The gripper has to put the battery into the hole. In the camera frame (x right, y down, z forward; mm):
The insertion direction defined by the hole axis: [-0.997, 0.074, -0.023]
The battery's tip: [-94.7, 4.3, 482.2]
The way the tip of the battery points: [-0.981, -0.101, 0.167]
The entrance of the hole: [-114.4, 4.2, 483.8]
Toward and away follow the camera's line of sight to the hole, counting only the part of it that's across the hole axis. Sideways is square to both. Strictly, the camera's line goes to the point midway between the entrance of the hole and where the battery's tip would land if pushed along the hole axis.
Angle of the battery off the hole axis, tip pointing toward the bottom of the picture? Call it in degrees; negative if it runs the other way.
-10
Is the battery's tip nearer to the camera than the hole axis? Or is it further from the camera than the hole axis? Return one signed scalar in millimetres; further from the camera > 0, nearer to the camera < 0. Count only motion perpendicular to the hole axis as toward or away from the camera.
-2
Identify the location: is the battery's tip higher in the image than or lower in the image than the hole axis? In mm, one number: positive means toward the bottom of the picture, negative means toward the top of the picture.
2
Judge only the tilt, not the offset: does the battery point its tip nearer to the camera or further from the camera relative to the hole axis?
further
